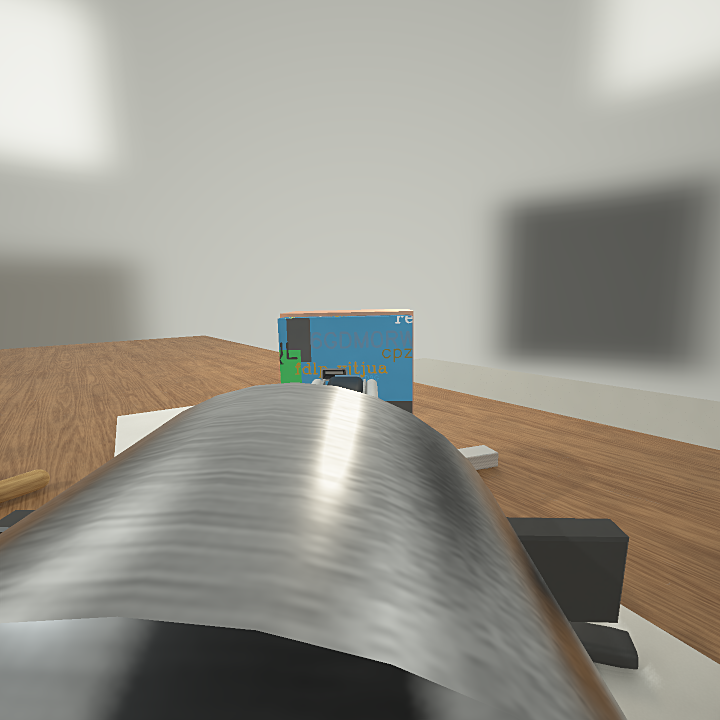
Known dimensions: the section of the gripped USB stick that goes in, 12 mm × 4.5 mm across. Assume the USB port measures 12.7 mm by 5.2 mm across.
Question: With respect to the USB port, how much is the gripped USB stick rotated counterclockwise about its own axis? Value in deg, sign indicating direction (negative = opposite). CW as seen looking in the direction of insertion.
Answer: -1
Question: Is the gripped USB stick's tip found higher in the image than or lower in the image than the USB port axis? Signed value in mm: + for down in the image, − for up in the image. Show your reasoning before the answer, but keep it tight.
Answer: Tip at (347, 379), USB port at (334, 374)
Gap along the axis ≈ 23.3 mm
Pushed straight in, it lands at (350, 371)
Its miss has a component of 3.6 px up in the image
Scale that way ≈ 1.8 px/mm
Offset = 3.6 / 1.8 = 2.0 mm
Answer: -2.0
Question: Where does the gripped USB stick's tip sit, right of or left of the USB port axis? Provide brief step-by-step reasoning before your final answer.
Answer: Tip at (347, 379), USB port at (334, 374)
Gap along the axis ≈ 23.3 mm
Pushed straight in, it lands at (350, 371)
Its miss has a component of 15.9 px right
Scale that way ≈ 1.83 px/mm
Offset = 15.9 / 1.83 = 8.7 mm
Answer: Right
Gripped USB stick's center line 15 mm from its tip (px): (345, 387)
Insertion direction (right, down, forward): [0.04, -0.15, 0.99]
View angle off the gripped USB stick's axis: 13°
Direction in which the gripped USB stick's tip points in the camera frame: [0.03, -0.18, 0.98]
